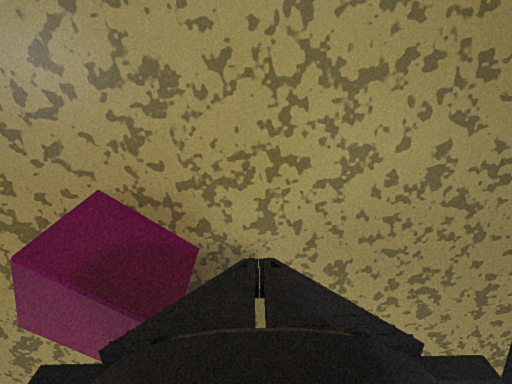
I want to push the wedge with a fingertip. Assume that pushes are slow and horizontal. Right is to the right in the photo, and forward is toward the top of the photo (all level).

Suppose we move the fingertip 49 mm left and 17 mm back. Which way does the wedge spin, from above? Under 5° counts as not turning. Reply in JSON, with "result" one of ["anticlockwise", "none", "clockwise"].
{"result": "none"}

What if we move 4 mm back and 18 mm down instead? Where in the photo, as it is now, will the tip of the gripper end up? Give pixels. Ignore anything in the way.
(258, 246)
